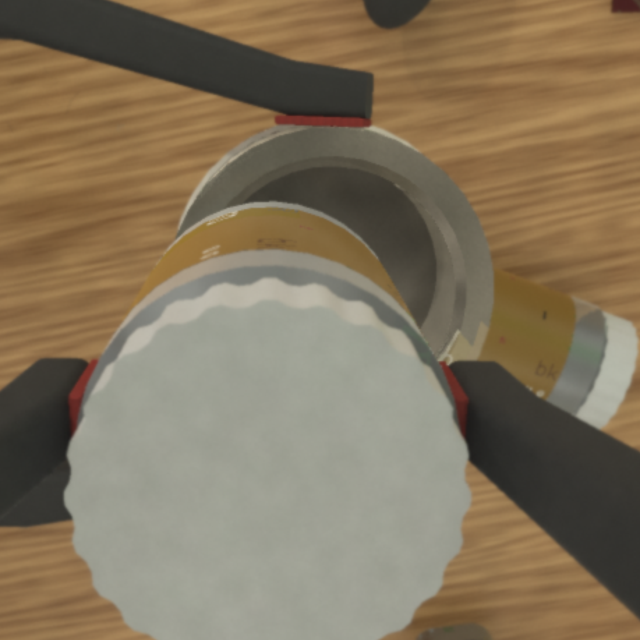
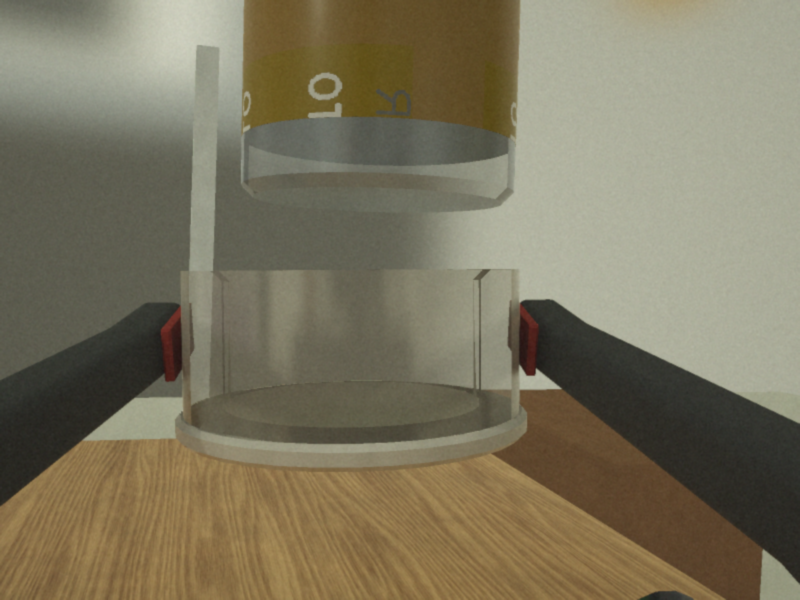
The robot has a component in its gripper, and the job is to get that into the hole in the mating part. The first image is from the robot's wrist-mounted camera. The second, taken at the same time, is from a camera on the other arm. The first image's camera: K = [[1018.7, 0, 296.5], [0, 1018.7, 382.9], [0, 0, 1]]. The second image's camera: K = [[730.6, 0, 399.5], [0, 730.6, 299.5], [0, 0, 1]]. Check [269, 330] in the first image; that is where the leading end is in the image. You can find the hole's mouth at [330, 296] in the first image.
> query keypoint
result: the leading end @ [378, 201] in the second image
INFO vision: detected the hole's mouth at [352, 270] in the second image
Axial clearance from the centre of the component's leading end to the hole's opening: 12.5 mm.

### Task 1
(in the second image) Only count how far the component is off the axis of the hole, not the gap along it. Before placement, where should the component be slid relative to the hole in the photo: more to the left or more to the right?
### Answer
It should be slid more to the left.
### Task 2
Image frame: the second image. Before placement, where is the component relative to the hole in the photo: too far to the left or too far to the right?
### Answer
It's too far to the right.
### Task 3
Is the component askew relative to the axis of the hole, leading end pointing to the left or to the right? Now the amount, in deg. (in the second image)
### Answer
left, 1.8°
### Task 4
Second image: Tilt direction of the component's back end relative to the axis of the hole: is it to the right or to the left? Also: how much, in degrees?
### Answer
right, 1.8°
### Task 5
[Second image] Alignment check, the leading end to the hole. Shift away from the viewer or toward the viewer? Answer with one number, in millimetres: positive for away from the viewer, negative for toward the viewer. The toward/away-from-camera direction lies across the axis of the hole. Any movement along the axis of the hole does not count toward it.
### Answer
12.1
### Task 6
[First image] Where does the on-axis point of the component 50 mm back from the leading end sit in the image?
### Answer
[269, 414]
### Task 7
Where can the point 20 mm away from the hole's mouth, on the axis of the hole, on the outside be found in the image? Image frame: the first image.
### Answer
[337, 315]
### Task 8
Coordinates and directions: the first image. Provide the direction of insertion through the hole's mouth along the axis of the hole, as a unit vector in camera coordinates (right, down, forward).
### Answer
[-0.02, -0.26, 0.97]
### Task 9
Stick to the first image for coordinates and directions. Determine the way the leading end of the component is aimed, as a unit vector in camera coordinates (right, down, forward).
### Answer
[-0.02, -0.29, 0.96]
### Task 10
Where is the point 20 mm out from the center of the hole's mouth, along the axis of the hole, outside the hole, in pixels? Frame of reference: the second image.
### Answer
[351, 169]
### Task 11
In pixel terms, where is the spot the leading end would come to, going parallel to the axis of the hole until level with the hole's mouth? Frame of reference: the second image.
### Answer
[378, 269]
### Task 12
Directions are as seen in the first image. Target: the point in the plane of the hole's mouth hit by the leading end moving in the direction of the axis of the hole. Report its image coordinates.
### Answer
[269, 317]
